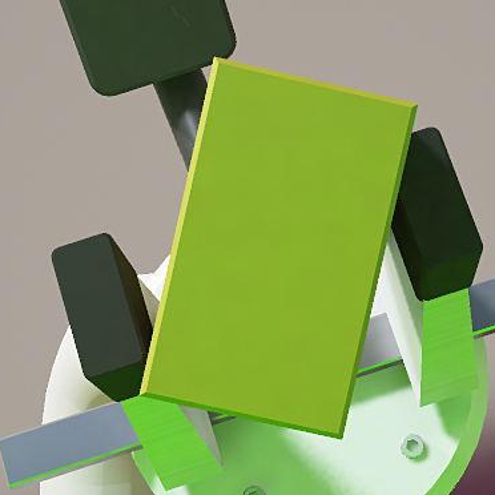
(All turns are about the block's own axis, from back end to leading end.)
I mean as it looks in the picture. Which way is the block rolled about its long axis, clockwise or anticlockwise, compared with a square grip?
Clockwise
